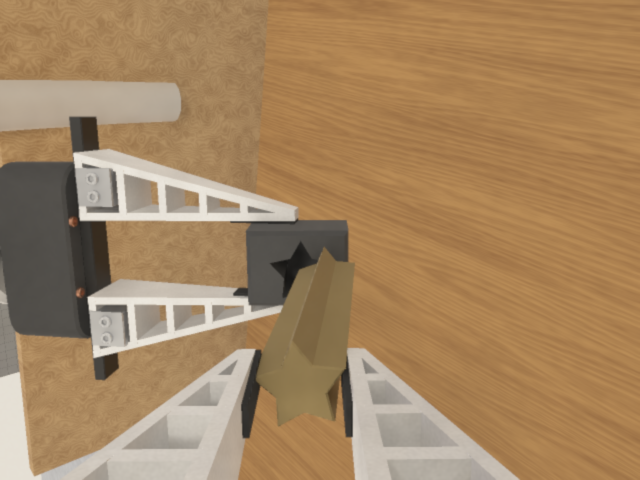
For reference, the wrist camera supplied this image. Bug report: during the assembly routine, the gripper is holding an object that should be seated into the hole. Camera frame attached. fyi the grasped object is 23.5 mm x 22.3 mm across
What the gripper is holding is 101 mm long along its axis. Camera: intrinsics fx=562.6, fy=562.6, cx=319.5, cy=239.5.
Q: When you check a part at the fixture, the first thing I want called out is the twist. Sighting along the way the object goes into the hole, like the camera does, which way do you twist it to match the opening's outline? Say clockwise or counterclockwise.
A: clockwise
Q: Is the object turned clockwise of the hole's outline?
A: No.
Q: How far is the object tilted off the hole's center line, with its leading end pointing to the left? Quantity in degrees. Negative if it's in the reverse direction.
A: -4
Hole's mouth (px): (301, 273)
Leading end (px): (328, 274)
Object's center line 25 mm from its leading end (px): (323, 292)
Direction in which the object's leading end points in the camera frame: [0.08, -0.21, 0.97]
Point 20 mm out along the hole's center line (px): (298, 287)
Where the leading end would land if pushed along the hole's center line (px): (328, 273)
